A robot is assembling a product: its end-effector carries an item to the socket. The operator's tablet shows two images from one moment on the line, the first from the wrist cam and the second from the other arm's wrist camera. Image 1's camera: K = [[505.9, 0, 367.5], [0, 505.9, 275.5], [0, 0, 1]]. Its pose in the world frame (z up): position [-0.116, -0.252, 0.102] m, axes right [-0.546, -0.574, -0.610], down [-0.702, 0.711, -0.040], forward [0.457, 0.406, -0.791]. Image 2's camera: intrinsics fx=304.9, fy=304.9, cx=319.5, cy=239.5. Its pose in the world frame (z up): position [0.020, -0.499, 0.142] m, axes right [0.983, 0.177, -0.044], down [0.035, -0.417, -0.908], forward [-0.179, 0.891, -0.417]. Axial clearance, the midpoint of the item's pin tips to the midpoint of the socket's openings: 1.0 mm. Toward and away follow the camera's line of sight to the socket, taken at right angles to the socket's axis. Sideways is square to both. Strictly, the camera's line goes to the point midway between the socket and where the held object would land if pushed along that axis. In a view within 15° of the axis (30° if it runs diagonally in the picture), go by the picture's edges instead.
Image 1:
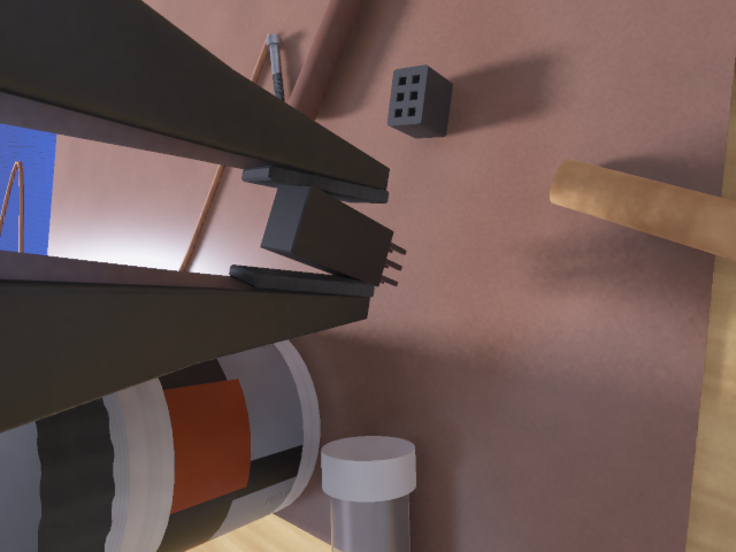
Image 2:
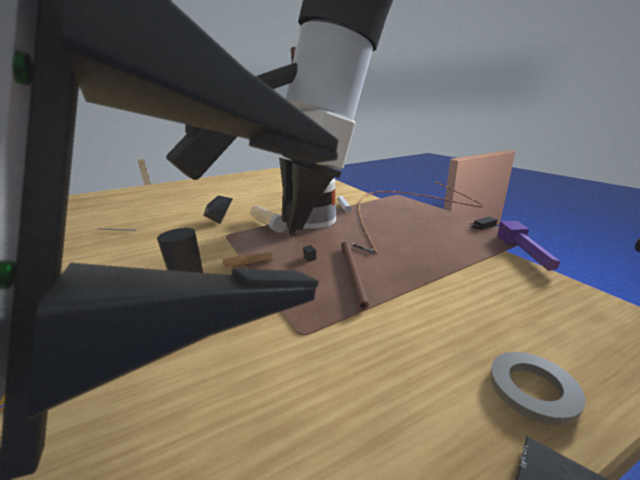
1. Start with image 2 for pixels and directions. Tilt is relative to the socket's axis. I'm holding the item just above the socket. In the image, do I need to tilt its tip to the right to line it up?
Yes
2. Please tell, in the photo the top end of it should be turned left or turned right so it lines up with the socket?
left
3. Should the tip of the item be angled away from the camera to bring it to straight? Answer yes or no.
no
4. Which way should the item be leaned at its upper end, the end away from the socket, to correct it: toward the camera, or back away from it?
Back away from it
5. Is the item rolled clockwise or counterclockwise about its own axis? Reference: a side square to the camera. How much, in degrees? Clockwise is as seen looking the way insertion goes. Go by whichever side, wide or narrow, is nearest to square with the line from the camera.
Can't tell exactly from this view: somewhere between 3° counterclockwise and 64° counterclockwise. A closer look or another angle would help.
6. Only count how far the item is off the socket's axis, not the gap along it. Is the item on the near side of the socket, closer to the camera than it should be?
No
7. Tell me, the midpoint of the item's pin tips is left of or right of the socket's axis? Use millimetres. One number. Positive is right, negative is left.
-16.5
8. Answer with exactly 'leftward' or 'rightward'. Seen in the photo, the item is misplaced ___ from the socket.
leftward
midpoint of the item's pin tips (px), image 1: x=393, y=266
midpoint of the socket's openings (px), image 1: x=406, y=95
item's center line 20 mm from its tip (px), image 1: x=335, y=240
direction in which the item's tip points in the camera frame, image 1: [0.57, 0.23, 0.79]
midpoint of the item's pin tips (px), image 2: x=292, y=235
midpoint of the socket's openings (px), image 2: x=309, y=248
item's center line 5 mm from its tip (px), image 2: x=292, y=231
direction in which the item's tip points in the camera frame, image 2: [-0.05, 0.82, 0.57]
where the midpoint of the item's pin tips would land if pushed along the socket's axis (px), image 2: x=292, y=235
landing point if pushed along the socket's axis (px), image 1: x=395, y=267
